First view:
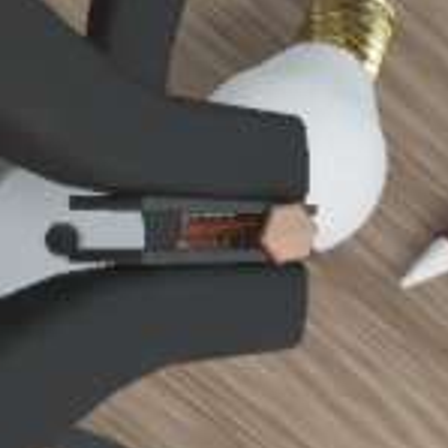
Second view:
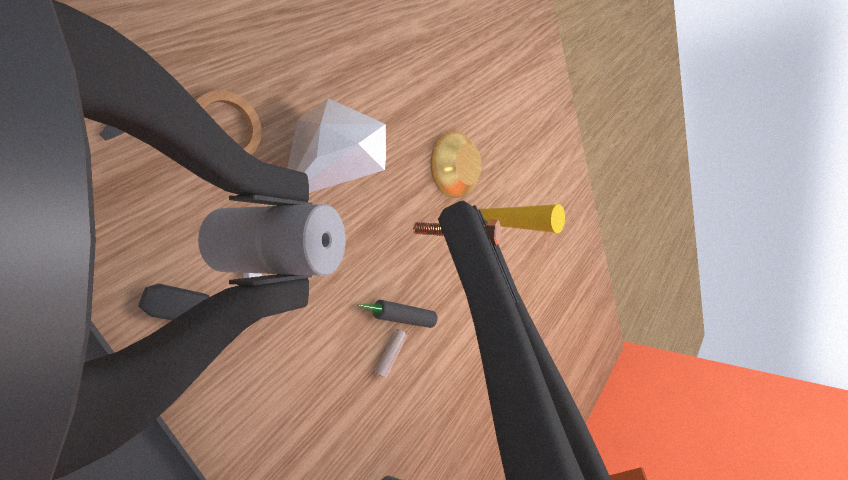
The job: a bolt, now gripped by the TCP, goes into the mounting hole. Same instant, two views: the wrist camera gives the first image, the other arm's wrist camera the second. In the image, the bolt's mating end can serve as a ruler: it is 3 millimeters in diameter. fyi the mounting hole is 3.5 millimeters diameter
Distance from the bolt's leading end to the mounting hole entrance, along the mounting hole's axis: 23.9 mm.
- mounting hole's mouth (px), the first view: (64, 238)
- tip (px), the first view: (196, 231)
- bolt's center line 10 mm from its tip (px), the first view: (243, 232)
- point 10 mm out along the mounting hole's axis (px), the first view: (104, 239)
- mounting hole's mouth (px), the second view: (327, 240)
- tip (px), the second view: (415, 227)
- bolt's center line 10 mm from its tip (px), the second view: (458, 230)
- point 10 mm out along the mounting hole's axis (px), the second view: (362, 239)
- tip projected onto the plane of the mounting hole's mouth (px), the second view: (326, 229)
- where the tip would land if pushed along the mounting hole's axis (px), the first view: (89, 230)

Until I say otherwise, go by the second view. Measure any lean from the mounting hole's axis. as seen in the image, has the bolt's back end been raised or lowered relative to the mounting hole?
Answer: it's been lowered.

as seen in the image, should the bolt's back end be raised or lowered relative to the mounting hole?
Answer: it should be raised.

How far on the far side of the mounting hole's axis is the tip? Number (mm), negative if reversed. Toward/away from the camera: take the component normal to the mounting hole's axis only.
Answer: -0.4
